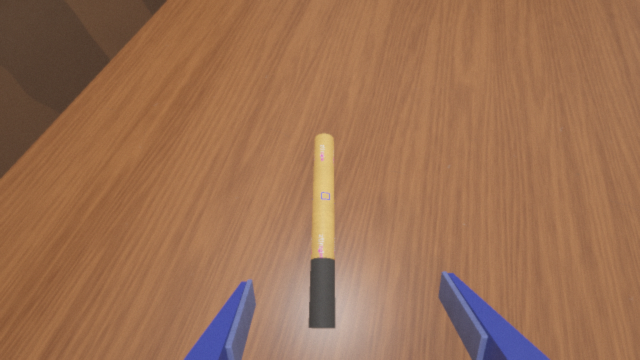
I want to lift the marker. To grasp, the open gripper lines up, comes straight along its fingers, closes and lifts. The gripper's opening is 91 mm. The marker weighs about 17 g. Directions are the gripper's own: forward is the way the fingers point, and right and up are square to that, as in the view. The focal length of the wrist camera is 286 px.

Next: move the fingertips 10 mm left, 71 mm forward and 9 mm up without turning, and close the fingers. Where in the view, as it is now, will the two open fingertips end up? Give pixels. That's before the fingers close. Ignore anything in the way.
[259, 210] and [387, 204]

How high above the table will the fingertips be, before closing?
13 mm

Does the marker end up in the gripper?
Yes
